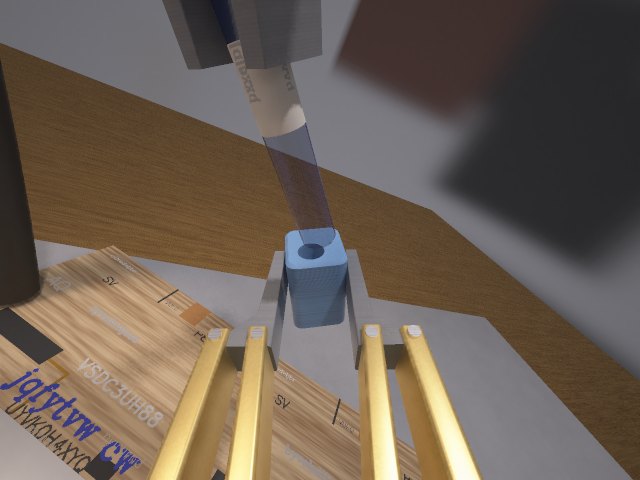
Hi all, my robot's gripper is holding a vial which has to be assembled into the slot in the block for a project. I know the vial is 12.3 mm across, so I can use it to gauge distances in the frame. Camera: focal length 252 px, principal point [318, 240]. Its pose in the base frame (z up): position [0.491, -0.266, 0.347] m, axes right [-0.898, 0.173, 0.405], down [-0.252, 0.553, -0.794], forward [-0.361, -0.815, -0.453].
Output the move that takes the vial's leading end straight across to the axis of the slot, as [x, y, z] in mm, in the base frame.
[0.7, -22.5, -0.3]
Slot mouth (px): [311, 251]
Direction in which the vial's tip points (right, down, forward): [0.25, 0.75, 0.61]

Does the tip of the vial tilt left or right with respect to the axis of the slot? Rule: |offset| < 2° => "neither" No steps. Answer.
Right

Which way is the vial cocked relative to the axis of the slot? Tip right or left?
Right
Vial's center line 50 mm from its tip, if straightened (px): [313, 73]
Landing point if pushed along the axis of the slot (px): [321, 282]
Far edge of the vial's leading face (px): [318, 229]
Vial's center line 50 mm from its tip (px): [268, 82]

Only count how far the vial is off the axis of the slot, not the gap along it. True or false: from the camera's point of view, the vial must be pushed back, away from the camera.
True

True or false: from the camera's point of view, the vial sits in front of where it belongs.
True

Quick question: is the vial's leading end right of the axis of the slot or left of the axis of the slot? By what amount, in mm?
Right, 4 mm

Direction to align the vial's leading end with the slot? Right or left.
Left
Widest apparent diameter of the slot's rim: 27 px
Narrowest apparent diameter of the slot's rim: 16 px

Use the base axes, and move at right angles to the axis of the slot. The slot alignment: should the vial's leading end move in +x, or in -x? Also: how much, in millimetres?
+x, 1 mm

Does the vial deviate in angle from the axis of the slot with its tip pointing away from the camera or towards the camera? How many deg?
Away, 4°

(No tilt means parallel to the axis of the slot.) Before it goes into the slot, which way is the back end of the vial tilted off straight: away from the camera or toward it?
The back end is tilted 4° toward the camera.
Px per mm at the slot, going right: 2.1
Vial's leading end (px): [319, 238]
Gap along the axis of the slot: 22 mm

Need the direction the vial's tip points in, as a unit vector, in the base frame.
[-0.63, -0.04, -0.77]
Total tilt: 13°
